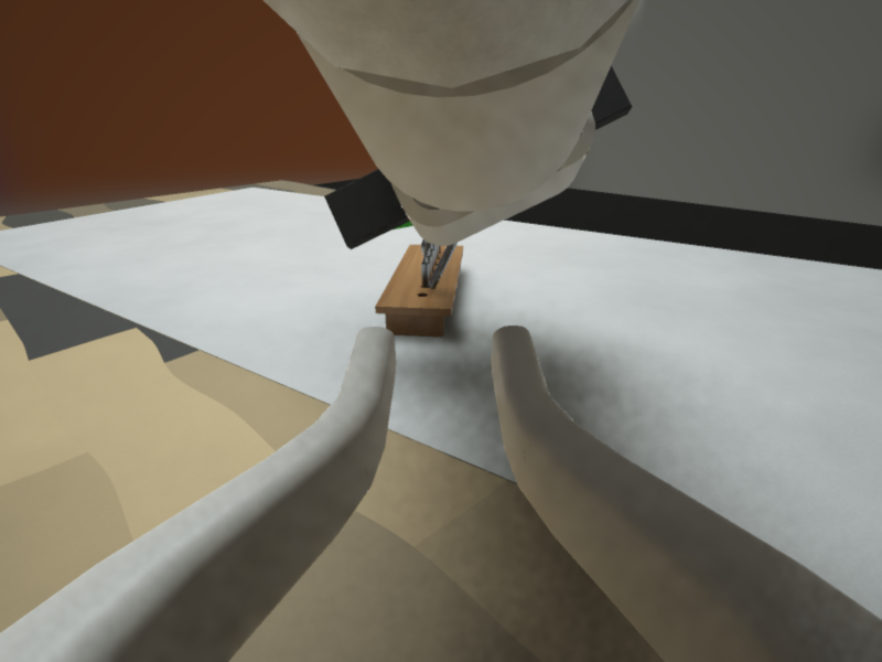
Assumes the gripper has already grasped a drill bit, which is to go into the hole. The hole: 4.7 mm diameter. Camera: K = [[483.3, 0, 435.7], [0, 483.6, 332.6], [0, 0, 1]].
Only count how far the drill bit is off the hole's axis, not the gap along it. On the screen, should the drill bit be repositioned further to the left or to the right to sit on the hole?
It should be repositioned further to the left.
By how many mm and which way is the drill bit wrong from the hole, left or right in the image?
4 mm right
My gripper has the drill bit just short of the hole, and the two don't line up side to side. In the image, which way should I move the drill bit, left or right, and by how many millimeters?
Left, 4 mm
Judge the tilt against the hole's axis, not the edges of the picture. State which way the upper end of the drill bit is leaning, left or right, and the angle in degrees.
Right, 26 degrees
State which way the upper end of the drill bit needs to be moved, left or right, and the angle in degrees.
Left, 26 degrees
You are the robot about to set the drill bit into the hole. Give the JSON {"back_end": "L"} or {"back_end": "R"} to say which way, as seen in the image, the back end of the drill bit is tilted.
{"back_end": "R"}
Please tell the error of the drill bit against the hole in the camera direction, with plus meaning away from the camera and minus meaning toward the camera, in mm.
+3 mm
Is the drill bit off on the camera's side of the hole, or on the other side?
the other side
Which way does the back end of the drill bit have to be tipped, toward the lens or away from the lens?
Toward the lens
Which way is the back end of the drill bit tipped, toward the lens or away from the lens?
Away from the lens
